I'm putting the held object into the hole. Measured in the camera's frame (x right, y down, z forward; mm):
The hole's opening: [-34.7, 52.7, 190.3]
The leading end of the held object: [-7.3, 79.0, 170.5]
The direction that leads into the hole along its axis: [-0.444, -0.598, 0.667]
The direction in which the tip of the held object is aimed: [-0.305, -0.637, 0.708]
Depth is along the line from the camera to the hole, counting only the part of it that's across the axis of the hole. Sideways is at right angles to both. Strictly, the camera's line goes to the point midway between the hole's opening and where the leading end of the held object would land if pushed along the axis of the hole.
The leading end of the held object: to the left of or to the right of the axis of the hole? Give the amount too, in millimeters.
9 mm right
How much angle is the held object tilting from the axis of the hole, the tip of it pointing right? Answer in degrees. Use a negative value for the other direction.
9
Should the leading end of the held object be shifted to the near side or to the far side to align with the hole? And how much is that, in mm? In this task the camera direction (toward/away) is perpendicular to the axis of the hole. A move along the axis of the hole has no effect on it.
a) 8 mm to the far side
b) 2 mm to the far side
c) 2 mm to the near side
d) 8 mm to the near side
d
